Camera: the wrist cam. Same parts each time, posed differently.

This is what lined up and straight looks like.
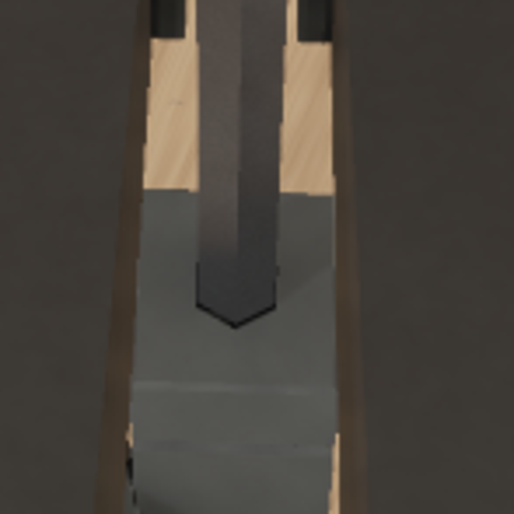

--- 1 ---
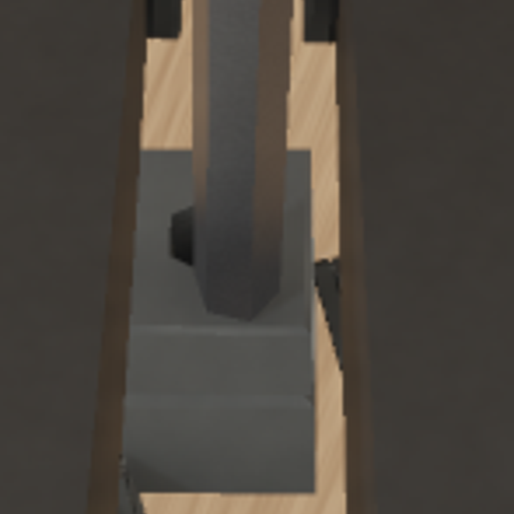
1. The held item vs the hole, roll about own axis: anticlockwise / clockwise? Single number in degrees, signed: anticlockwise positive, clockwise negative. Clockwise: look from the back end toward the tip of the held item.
19
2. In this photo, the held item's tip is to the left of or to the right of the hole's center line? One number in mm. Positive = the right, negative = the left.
1.6
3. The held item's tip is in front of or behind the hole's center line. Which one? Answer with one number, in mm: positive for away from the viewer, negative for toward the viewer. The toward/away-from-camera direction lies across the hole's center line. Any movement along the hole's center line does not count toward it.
-4.2
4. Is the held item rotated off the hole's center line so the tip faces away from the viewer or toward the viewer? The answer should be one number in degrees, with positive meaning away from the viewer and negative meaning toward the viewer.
5
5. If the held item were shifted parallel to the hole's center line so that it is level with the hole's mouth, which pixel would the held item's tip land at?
[236, 287]
